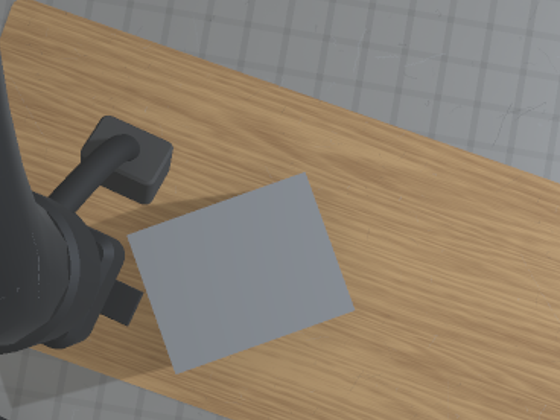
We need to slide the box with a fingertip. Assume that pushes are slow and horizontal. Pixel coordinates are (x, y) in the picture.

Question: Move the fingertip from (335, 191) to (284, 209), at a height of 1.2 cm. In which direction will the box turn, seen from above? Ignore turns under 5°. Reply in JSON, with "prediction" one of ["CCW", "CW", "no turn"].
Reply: {"prediction": "CCW"}
